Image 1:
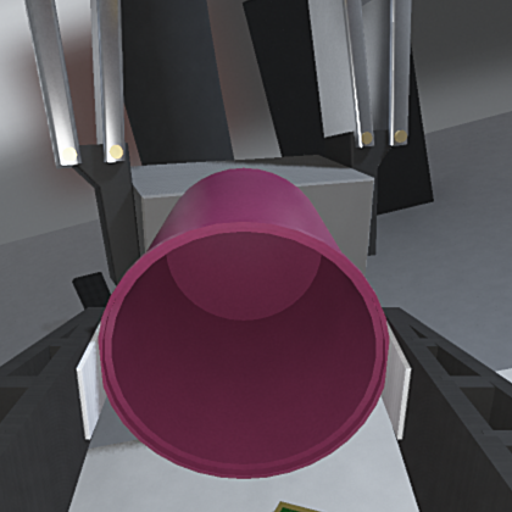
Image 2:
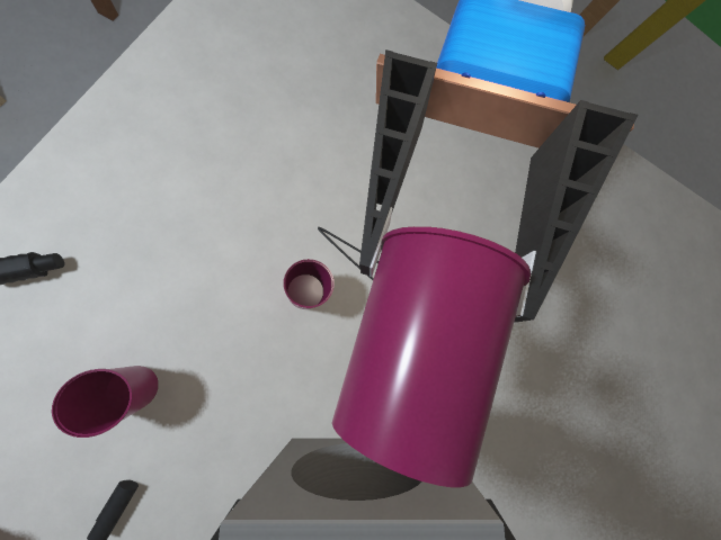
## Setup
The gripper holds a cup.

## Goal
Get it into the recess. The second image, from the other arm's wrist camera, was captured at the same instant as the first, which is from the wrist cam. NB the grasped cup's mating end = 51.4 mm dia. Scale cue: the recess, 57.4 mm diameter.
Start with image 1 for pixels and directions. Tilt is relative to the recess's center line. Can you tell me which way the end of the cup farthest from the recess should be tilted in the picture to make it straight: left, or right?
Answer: Right
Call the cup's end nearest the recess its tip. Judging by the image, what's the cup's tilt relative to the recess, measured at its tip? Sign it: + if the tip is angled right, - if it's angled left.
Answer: 18°
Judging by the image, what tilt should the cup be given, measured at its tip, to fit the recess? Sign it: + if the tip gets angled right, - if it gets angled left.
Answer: -18°
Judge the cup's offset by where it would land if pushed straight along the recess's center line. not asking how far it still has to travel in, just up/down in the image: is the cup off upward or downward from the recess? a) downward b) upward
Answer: b
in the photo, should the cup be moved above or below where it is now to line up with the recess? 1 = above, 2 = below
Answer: 2
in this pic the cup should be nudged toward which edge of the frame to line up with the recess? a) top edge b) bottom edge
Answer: b
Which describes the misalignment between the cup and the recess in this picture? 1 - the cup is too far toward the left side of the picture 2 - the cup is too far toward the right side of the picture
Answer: 1
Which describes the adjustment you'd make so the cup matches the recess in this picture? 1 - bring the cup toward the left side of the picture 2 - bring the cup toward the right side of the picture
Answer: 2
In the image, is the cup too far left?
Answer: Yes
